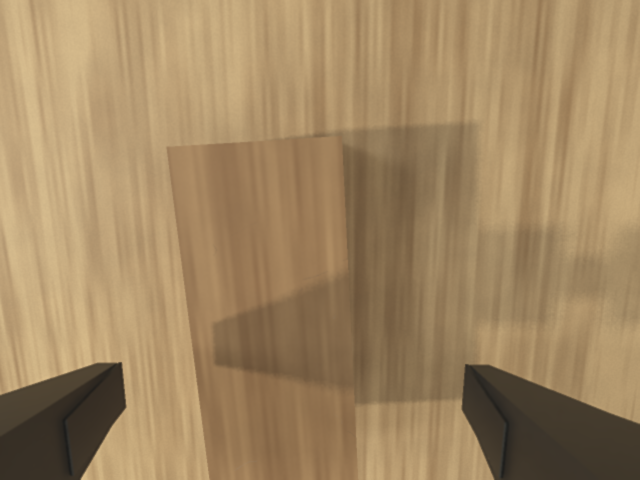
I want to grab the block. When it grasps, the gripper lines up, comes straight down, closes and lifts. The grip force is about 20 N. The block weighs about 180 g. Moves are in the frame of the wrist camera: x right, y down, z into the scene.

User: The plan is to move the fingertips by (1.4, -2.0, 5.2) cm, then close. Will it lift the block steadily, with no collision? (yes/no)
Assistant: no

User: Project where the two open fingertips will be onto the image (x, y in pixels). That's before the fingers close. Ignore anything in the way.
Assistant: (220, 288) and (452, 289)
